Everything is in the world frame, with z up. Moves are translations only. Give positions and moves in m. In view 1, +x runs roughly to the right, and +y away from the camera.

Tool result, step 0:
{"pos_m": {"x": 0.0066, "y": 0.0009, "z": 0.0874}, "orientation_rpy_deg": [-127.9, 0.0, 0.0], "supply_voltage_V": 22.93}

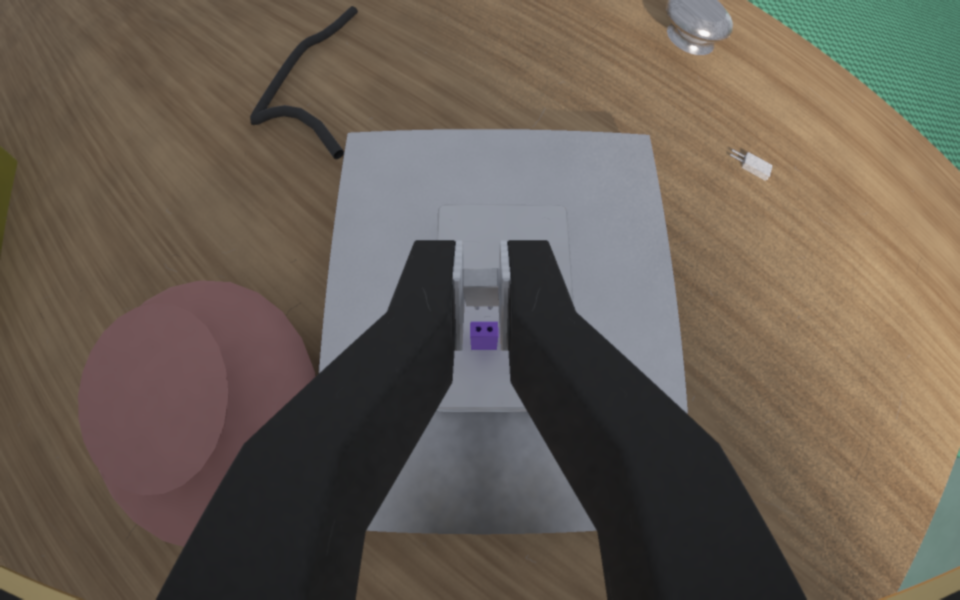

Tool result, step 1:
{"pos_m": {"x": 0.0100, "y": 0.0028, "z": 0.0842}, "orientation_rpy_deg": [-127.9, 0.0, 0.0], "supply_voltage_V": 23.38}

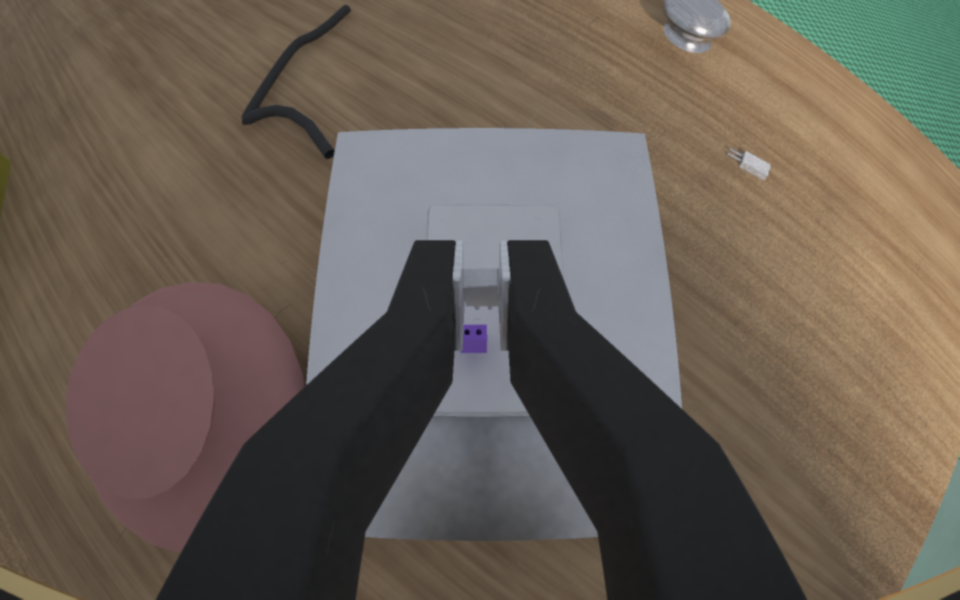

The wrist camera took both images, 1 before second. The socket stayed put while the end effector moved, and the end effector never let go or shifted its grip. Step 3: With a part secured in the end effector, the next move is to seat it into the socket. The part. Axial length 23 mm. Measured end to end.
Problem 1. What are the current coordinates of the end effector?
{"x": 0.0100, "y": 0.0028, "z": 0.0842}

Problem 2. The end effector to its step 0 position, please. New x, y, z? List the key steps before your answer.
Now at {"x": 0.0100, "y": 0.0028, "z": 0.0842}
Move by {"x": -0.0034, "y": -0.0019, "z": 0.0032}
x: 0.0100 - 0.0034 = 0.0066
y: 0.0028 - 0.0019 = 0.0009
z: 0.0842 + 0.0032 = 0.0874
So: {"x": 0.0066, "y": 0.0009, "z": 0.0874}
